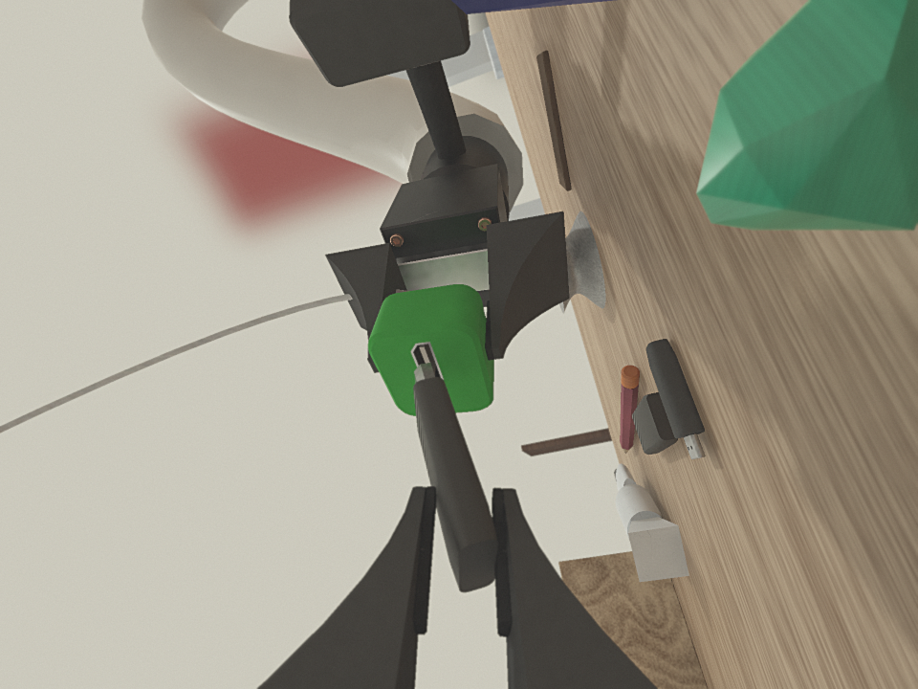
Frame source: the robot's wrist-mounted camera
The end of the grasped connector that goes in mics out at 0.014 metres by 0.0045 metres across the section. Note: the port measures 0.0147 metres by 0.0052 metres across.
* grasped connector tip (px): (423,383)
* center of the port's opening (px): (426,363)
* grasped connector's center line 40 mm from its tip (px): (462,517)
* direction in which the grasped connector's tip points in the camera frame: [-0.26, -0.58, 0.77]
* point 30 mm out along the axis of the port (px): (408,455)
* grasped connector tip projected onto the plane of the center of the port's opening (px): (427,364)
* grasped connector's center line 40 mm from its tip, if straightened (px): (394,531)
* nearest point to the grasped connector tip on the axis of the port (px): (423,382)
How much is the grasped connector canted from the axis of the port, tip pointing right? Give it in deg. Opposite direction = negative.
-18
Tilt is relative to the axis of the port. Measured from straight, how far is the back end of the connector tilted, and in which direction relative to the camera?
9°, toward the camera
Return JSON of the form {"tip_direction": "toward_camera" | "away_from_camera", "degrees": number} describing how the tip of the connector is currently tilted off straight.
{"tip_direction": "away_from_camera", "degrees": 9}
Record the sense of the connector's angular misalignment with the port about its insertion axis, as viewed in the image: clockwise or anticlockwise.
clockwise
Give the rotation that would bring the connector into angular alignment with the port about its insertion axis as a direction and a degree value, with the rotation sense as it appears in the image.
anticlockwise 13 deg
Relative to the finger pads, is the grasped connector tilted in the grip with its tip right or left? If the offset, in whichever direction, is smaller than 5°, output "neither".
left
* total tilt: 20°
